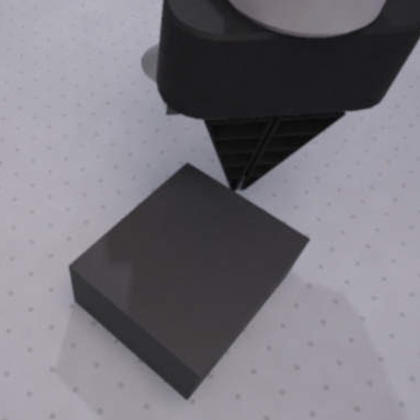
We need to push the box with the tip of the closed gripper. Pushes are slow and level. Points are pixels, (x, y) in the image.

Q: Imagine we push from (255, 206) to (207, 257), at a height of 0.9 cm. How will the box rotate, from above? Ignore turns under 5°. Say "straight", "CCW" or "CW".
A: straight
